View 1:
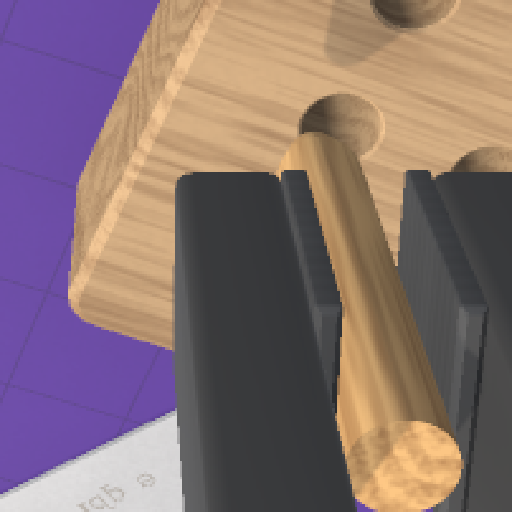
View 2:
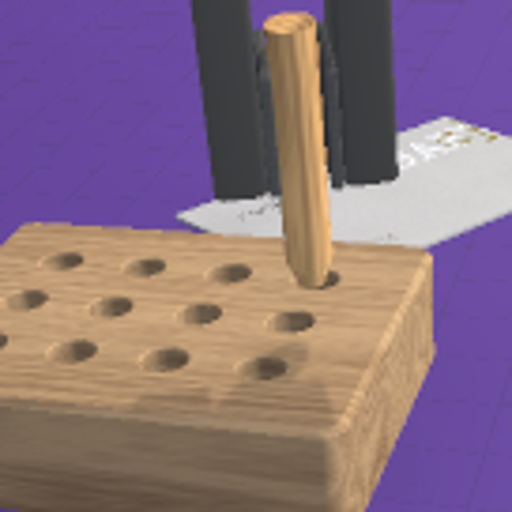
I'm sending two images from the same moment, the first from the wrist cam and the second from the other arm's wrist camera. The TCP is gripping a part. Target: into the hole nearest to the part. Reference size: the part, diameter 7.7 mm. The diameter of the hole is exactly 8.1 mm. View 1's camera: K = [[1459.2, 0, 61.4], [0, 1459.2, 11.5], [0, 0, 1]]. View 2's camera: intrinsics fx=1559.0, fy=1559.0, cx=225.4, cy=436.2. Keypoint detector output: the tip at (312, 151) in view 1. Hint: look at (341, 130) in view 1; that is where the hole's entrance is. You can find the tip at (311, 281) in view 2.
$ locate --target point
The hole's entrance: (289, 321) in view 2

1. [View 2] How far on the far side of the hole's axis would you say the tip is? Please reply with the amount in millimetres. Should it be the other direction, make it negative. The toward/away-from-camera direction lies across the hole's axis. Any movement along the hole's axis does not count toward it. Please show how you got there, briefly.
View 2: tip at (311, 281), hole at (289, 321)
View 1: tip at (312, 151), hole at (341, 130)
Let g be the gap along the axis, d the offset away from view 2's camera, and s the offset to the right in view 2
s ≈ 4.0 mm
In view 2 it looks 6.3 mm out along the axis: 0.89 g + 0.45 d = 6.3
In view 1 it looks 1.5 mm out along the axis: 0.55 g + 0.8 d - 0.24 s = 1.5
Solving: g = 8.5 mm, d = -2.7 mm
=> -2.7
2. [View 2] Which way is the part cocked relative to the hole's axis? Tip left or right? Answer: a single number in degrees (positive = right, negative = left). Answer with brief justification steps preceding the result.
Tip at (311, 281)
30 mm back along its center line: (297, 114)
If it were straight, that would be at (301, 106)
The difference has a component of 4.7 px left
At about 6.49 px/mm, that's 4.7 / 6.49 = 0.7 mm
Its tail end leans asin(0.7 / 30) = 1° that way, so its tip points right
=> 1
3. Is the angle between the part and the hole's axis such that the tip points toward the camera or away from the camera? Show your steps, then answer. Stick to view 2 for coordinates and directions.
If it were straight, the part would be seen about 65° from end-on
It's seen about 58° from end-on
Its tail end leans 65 - 58 = 7° toward the camera, so its tip points away from the camera
=> away
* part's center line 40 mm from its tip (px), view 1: (389, 421)
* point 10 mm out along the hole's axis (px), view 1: (353, 187)
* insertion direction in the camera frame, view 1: [0.05, -0.47, 0.88]
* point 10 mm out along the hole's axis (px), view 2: (286, 267)
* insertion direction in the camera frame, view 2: [0.08, 0.85, 0.51]
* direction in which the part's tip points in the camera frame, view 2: [0.10, 0.79, 0.60]
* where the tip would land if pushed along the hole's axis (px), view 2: (313, 327)
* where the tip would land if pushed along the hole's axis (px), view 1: (304, 104)
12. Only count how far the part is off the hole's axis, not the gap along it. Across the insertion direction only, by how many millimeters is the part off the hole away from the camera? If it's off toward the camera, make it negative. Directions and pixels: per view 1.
-3.8 mm
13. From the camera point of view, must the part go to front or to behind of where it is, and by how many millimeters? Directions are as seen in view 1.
To behind, 3.8 mm
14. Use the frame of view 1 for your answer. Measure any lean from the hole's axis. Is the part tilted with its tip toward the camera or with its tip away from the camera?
It's tilted 6° with its tip away from the camera.
